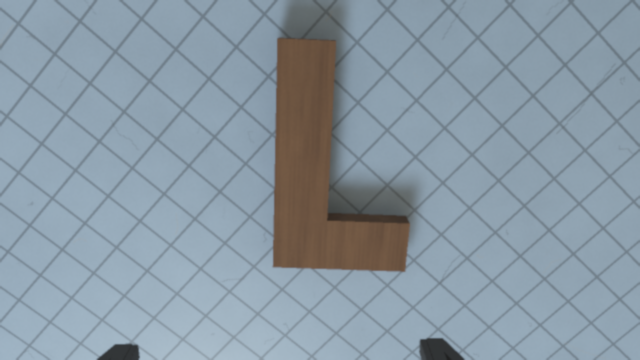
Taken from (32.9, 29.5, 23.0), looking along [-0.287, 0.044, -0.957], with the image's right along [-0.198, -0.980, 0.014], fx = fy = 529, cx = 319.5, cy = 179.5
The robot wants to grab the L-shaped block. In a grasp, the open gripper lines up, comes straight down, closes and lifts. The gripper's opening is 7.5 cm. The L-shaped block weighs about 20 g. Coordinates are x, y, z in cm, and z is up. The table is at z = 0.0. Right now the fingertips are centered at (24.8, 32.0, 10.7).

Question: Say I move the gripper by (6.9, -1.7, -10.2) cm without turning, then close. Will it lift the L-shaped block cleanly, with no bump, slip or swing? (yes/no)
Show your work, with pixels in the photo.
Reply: Open fingertips: (205, 54) and (386, 51)
Their height above the table: 0.5 cm
Way in: clear.
The fingers overlap it by 0.5 cm from their tips.
Width at the pads: 2.3 cm
Once gripped, the pads press on it head-on.
Weight: about 20 g
Center of mass: (320, 181), 5.6 cm horizontally from the middle of where it's gripped
The pads can hold that.
Answer: yes

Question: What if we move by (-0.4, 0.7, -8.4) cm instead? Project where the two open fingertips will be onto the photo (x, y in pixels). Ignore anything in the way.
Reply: (189, 242) and (366, 239)

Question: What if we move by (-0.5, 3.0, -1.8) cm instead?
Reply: (68, 345) and (312, 340)
